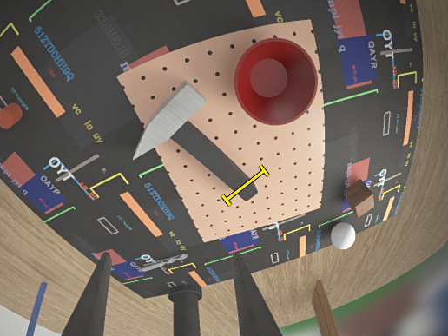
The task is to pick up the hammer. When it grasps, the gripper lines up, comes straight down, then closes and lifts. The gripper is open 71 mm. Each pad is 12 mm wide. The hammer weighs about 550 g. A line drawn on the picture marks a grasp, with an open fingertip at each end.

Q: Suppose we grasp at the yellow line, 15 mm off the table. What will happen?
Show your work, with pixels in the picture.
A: Open fingertips: (226, 200) and (264, 170)
Way in: clear.
The fingers overlap it by 6 mm from their tips.
Width at the pads: 24 mm
Once gripped, the pads press on it head-on.
Weight: about 550 g
Center of mass: (173, 121), 136 mm horizontally from the middle of where it's gripped
That's more twist than the pads can resist.
Answer: It swings in the fingers, since they grip too far from its center of mass.
